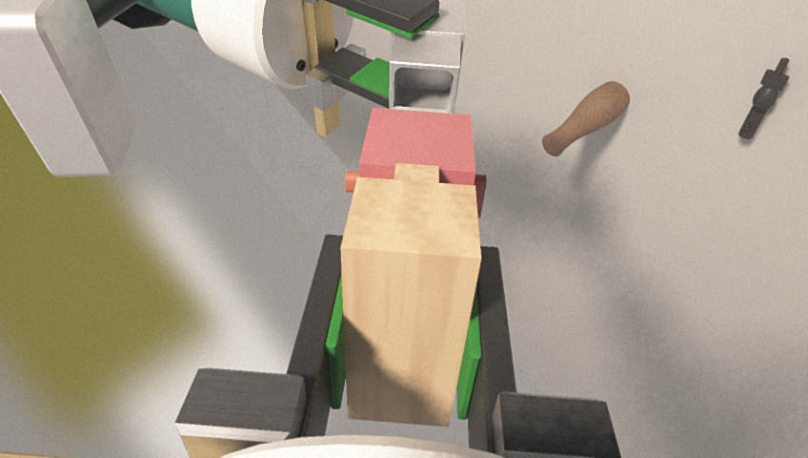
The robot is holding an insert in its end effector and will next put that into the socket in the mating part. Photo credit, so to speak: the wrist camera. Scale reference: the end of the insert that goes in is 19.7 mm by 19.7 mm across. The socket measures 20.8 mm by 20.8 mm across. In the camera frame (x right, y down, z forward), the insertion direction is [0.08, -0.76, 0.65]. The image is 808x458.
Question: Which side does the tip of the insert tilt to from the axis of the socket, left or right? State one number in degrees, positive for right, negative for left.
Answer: -1
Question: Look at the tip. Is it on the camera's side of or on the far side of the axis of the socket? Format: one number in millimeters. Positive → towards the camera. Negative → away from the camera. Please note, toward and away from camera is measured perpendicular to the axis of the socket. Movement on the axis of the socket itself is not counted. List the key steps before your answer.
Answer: Tip at [420, 128], socket at [422, 94]
Gap along the axis ≈ 24.8 mm
Pushed straight in, it lands at [424, 84]
Its miss has a component of 10.3 px towards the camera
Scale that way ≈ 2.4 px/mm
Offset = 10.3 / 2.4 = 4.3 mm
=> 4.3
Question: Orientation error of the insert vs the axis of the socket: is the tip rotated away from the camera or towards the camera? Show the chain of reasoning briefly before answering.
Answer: Tip at [420, 128]
50 mm back along its center line: [412, 224]
If it were straight, that would be at [408, 249]
The difference has a component of 22.6 px towards the camera
At about 2.51 px/mm, that's 22.6 / 2.51 = 9.0 mm
Its rear end leans asin(9.0 / 50) = 10° that way, so its tip points away from the camera
=> Away
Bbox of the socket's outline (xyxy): [393, 66, 454, 120]
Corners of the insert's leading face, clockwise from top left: [399, 106], [444, 109], [440, 149], [397, 145]
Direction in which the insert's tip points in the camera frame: [0.06, -0.63, 0.78]
